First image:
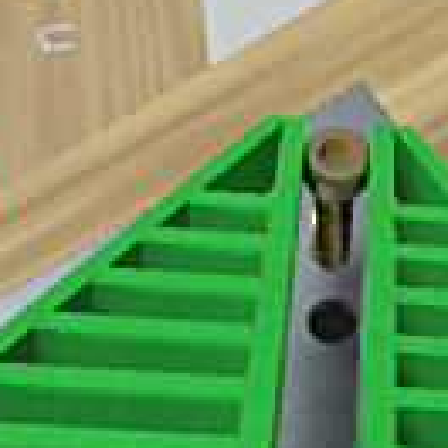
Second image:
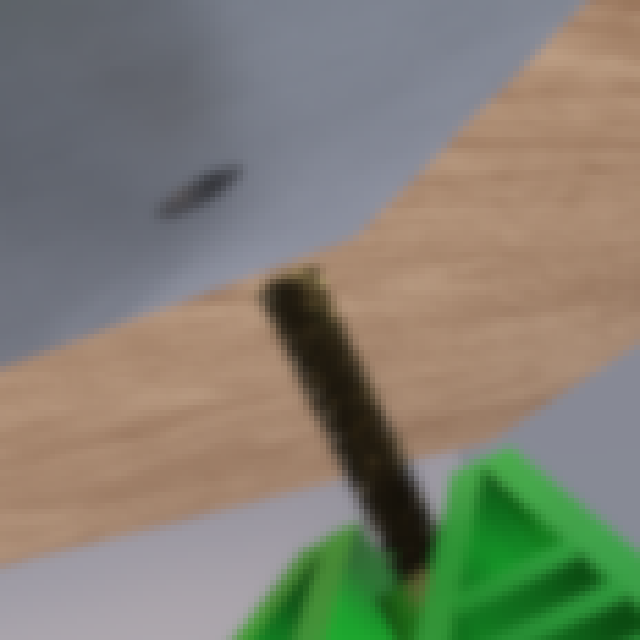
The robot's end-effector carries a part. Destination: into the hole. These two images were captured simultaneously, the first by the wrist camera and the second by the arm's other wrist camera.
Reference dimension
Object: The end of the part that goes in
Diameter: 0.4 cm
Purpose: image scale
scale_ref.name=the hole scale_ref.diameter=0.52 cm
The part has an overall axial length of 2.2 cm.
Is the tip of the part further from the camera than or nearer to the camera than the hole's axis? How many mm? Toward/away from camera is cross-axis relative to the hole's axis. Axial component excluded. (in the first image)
5 mm further
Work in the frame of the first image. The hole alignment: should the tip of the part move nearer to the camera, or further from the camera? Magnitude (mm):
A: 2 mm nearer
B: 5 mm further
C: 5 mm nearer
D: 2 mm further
C
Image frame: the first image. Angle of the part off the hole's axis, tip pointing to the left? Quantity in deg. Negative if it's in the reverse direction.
5
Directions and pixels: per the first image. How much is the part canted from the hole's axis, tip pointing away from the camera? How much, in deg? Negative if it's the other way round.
1
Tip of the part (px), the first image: (330, 254)
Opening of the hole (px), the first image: (331, 321)
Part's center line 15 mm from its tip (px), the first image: (334, 187)
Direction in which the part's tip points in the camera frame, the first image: [-0.10, 0.41, 0.91]
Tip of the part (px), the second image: (286, 278)
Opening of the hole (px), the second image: (199, 192)
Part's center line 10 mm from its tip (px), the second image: (365, 444)
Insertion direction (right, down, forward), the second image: [-0.50, -0.86, 0.00]
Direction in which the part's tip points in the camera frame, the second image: [-0.43, -0.90, -0.02]
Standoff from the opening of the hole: 5 mm
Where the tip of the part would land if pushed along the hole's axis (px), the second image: (238, 197)
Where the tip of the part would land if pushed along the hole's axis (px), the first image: (333, 275)
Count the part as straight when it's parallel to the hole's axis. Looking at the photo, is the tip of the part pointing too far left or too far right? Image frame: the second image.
It's pointing too far right.
